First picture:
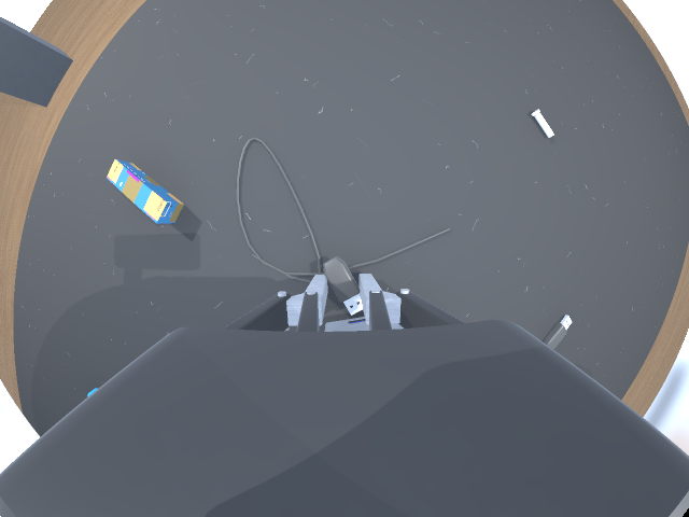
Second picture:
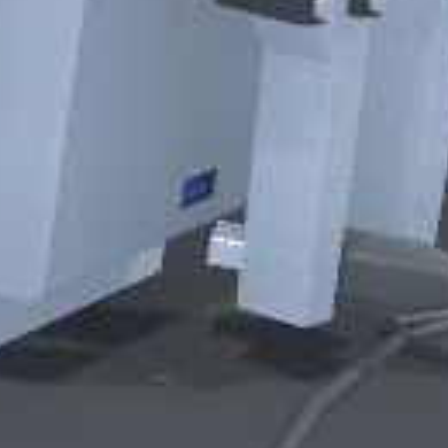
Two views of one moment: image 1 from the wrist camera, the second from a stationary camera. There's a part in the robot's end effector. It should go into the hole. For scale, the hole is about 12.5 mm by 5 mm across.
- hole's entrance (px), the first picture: (357, 321)
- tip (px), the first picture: (358, 310)
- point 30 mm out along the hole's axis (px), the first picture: (350, 278)
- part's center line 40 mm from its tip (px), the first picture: (330, 260)
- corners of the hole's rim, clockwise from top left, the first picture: (348, 321), (366, 318), (367, 320), (348, 324)
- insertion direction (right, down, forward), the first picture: [0.16, 0.98, 0.10]
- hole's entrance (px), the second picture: (198, 188)
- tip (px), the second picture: (212, 241)
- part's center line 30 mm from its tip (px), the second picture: (393, 273)
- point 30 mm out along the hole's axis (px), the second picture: (364, 234)
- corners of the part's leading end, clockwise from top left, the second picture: (218, 219), (213, 245), (206, 264), (210, 237)
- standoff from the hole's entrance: 4.7 mm
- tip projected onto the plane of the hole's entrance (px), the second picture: (186, 234)
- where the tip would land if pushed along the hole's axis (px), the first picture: (359, 316)

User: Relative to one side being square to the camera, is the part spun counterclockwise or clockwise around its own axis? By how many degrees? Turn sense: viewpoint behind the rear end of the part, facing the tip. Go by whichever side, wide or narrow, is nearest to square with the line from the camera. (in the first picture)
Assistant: Can't tell exactly from this view: somewhere between 17.0 degrees clockwise and 13.0 degrees counterclockwise. I'd look again from closer, or from another side.

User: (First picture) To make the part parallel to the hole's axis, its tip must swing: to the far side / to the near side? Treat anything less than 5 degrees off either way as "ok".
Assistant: ok

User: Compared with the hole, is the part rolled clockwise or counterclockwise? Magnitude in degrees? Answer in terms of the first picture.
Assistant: clockwise, 1.3 degrees

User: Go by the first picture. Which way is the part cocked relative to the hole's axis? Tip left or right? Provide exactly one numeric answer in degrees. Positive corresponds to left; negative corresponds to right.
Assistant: -19.8

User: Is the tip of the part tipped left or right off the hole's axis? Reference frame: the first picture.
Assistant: right

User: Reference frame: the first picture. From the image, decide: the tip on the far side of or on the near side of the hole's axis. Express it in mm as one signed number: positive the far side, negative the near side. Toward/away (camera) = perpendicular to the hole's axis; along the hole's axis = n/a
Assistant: 7.5

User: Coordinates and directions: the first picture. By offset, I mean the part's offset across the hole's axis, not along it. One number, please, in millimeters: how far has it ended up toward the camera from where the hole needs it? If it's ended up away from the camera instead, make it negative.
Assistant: -7.5 mm

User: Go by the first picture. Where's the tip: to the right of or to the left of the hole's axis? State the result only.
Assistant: right

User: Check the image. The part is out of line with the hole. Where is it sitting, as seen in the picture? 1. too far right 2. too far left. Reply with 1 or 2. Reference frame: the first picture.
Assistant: 1

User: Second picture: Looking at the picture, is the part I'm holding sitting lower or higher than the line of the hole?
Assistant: lower

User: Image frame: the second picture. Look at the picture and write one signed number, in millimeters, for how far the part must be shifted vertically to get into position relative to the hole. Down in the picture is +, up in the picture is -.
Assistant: -7.8 mm
